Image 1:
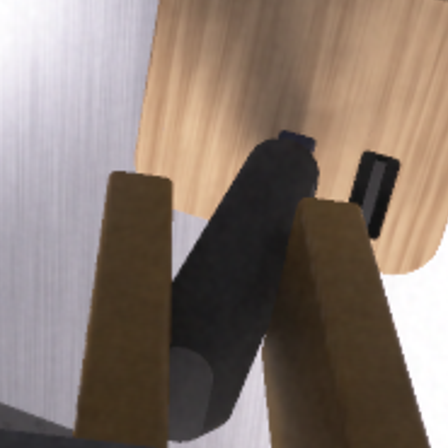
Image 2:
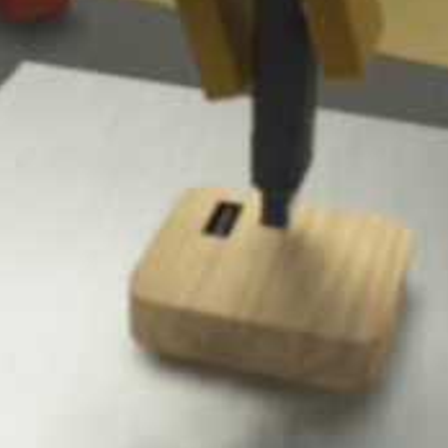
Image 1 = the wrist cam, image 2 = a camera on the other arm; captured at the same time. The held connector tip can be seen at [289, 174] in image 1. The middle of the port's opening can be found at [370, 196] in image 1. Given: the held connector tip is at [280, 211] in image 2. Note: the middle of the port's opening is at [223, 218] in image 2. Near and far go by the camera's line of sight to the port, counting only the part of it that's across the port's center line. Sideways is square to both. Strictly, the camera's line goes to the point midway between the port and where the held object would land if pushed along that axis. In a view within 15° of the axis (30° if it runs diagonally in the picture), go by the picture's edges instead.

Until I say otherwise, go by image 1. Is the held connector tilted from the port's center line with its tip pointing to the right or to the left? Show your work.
Tip at [289, 174]
30 mm back along its center line: [232, 287]
If it were straight, that would be at [223, 281]
The difference has a component of 11.1 px to the right
At about 9.23 px/mm, that's 11.1 / 9.23 = 1.2 mm
Its rear end leans asin(1.2 / 30) = 2° that way, so its tip points to the left
Final answer: Left

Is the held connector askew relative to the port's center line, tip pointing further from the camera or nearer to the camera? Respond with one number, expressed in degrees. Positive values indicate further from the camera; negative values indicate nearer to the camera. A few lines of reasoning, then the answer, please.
If it were straight, the held connector would be seen about 27° from end-on
It's seen about 27° from end-on
Its rear end leans 27 - 27 = 0°
Final answer: 0

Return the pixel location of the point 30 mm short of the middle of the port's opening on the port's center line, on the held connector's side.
[324, 304]

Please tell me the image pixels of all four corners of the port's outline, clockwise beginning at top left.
[362, 148], [402, 160], [377, 242], [340, 230]

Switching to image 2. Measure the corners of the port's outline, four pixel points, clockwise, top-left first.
[218, 198], [246, 203], [228, 239], [199, 234]

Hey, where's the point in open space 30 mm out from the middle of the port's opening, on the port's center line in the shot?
[231, 68]

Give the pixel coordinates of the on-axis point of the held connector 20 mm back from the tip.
[284, 109]

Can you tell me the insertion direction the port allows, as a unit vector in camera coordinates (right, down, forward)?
[-0.03, 0.82, 0.57]

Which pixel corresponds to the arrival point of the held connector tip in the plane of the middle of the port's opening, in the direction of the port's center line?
[278, 234]

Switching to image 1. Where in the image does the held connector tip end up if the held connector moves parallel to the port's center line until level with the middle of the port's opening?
[297, 161]

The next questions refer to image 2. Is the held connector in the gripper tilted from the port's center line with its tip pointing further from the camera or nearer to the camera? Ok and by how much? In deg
1° nearer

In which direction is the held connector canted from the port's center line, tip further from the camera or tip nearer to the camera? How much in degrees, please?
1° nearer
